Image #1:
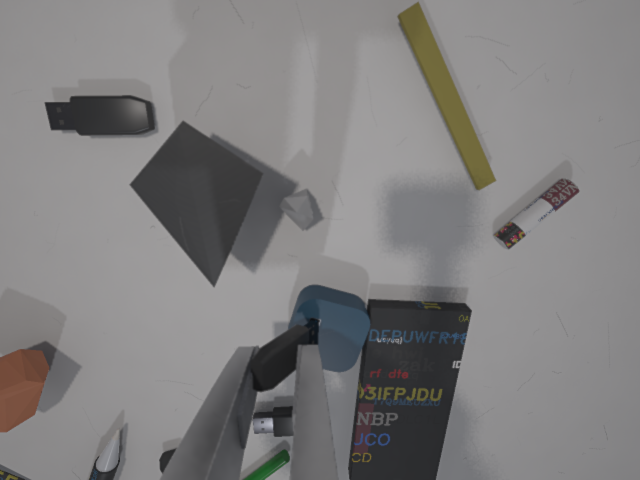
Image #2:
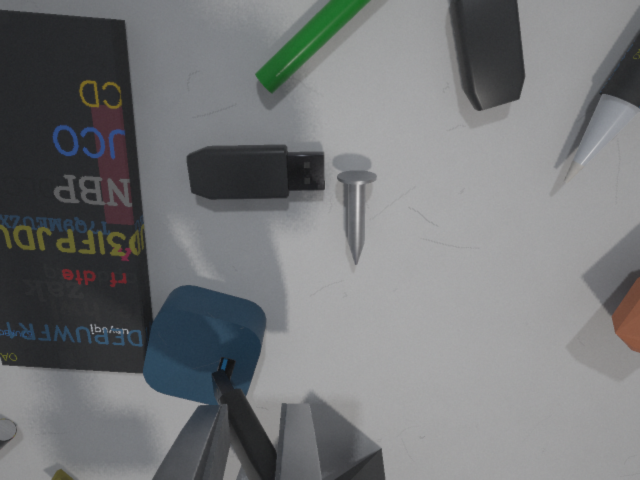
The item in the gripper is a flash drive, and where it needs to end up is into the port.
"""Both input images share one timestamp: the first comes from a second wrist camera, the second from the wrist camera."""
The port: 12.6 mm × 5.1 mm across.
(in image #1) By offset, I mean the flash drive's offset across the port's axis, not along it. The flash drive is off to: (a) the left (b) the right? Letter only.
b
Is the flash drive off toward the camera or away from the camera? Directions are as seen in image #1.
toward the camera
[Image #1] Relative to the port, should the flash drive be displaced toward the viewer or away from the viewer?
Away from the viewer
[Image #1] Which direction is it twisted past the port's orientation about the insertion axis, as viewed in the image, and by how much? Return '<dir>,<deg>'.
counterclockwise,18
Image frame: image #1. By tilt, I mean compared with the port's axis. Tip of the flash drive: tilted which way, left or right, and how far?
32° to the right
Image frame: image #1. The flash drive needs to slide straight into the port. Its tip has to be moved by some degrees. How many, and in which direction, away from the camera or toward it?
9 degrees, toward the camera.
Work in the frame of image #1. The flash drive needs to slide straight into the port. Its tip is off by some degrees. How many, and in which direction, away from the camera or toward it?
9 degrees, away from the camera.
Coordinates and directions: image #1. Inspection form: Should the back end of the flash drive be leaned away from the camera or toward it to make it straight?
The back end should be leaned 9° away from the camera.
